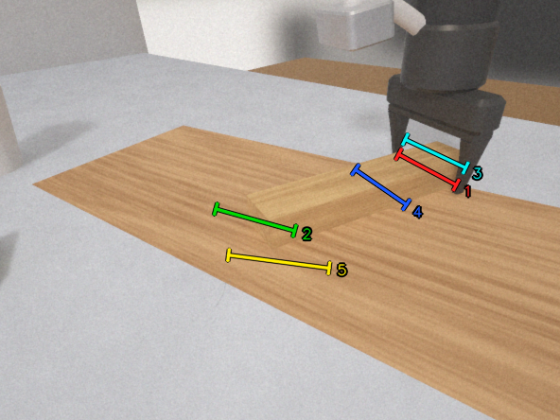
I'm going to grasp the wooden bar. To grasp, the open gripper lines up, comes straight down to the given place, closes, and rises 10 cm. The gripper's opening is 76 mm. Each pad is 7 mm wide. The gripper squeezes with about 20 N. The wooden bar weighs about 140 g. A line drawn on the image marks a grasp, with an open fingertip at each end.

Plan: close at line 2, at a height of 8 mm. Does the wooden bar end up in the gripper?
No.
